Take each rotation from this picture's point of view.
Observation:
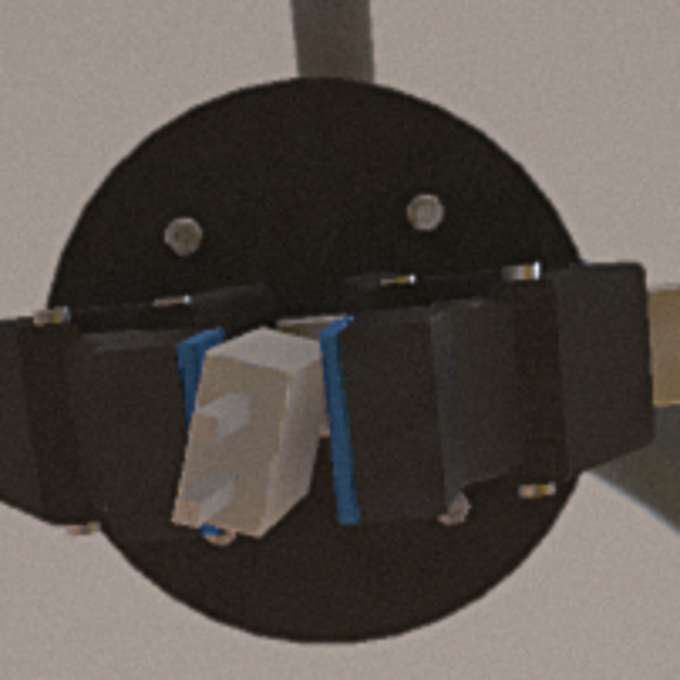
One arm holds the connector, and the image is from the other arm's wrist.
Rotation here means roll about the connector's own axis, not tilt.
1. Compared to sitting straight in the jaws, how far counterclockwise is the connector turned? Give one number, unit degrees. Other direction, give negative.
-19
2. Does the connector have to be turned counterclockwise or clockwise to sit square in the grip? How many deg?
counterclockwise, 19°
